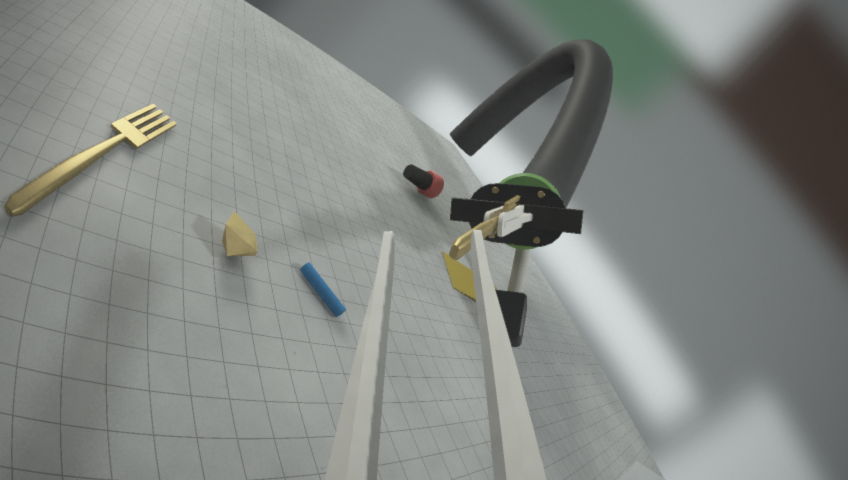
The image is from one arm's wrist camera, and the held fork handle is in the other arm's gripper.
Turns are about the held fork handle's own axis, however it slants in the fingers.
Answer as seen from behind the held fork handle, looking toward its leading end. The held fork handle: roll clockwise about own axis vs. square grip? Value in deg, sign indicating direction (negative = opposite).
-21
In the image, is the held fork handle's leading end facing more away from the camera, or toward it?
toward
